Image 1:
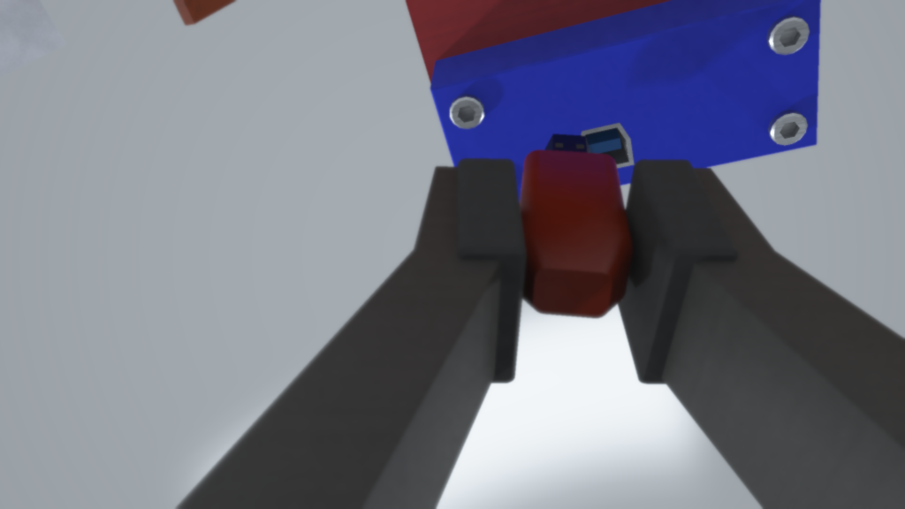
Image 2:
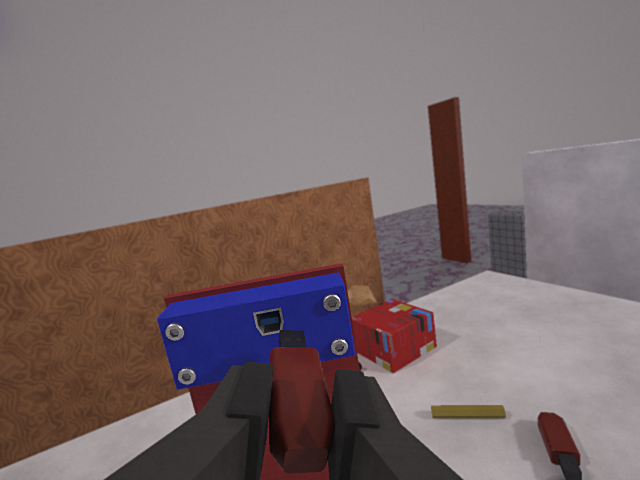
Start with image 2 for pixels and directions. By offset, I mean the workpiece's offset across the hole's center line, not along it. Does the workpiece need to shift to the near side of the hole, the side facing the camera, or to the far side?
near
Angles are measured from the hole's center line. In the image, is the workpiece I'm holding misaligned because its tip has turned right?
No
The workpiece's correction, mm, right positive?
-8 mm
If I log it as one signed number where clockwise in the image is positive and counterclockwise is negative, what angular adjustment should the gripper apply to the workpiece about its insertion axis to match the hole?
-16°
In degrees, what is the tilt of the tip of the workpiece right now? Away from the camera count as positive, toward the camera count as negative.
-5°
